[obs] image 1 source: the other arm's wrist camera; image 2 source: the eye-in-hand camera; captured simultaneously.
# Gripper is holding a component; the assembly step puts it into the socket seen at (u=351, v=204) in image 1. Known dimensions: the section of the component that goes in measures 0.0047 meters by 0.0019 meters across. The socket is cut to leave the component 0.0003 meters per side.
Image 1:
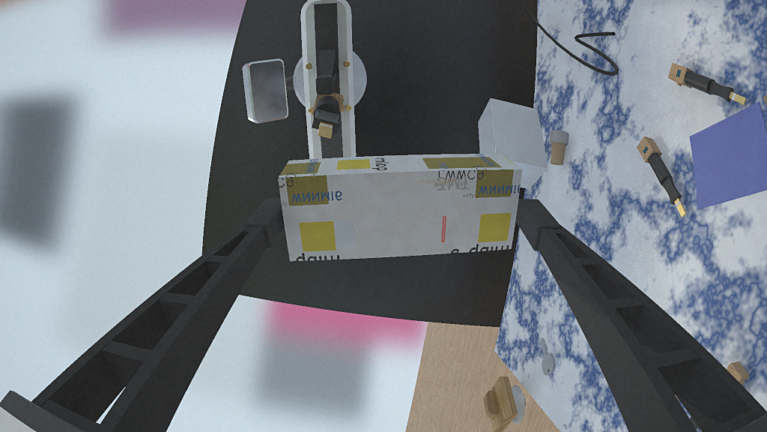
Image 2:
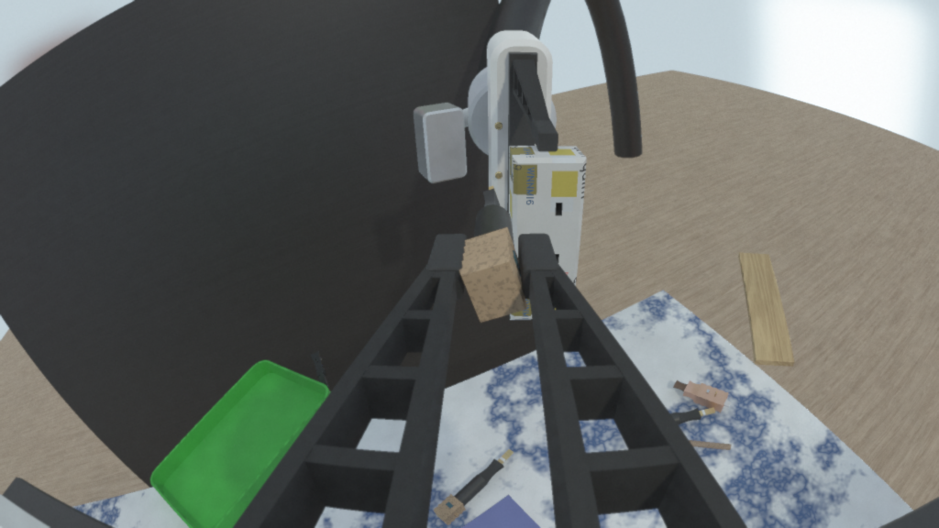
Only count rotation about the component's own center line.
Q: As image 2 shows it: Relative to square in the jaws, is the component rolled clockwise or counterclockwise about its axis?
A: Counterclockwise
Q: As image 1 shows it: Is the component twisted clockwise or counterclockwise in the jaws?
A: Clockwise
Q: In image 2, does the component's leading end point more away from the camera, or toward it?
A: Away
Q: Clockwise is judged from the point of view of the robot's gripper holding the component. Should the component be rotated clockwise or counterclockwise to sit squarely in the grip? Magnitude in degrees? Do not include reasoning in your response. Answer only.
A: Clockwise, 18 degrees
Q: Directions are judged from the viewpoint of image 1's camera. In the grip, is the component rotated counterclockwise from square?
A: No
